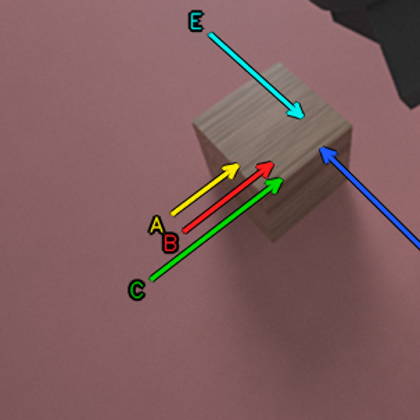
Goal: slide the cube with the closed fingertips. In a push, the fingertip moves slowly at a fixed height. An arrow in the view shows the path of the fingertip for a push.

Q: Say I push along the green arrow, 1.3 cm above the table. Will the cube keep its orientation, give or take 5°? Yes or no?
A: No
